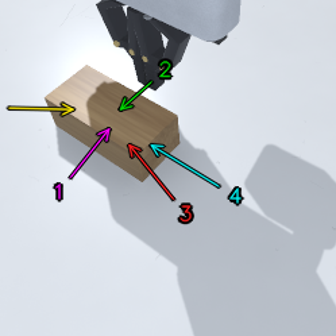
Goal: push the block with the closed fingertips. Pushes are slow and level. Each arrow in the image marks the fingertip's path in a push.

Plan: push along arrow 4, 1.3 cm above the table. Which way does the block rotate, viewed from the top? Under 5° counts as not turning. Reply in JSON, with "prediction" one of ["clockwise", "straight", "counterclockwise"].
{"prediction": "straight"}
